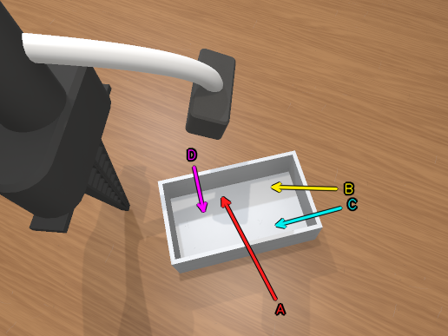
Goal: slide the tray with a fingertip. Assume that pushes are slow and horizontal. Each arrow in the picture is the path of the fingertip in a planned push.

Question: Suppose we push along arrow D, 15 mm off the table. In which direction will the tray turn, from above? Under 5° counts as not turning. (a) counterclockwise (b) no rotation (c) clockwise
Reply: a
